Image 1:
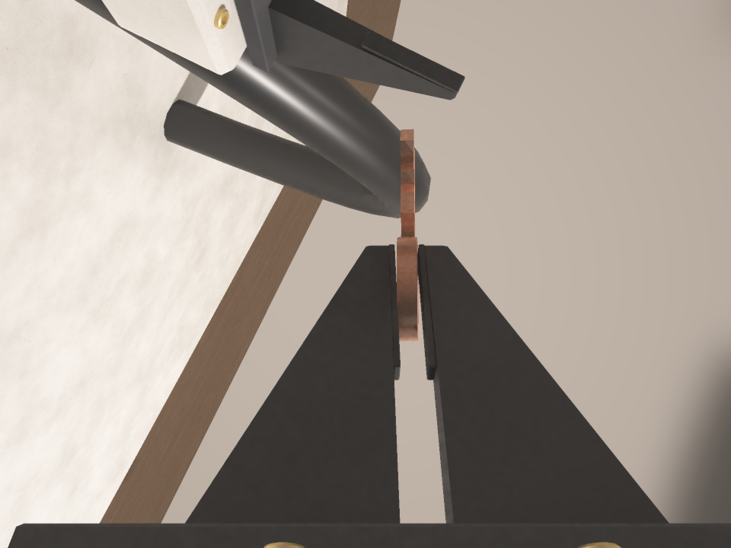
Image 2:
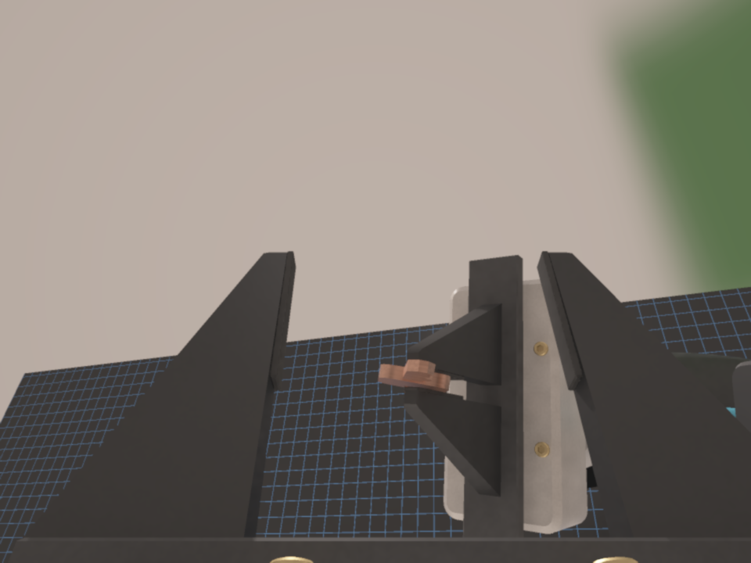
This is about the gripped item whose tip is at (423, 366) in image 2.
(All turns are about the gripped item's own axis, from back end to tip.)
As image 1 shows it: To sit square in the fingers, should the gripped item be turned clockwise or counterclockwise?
Clockwise
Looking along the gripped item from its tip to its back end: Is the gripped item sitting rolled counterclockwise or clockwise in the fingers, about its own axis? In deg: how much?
Clockwise, 6 degrees
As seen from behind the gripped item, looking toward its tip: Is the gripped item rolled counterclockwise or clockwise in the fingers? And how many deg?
Counterclockwise, 6 degrees
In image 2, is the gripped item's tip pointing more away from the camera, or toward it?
Toward
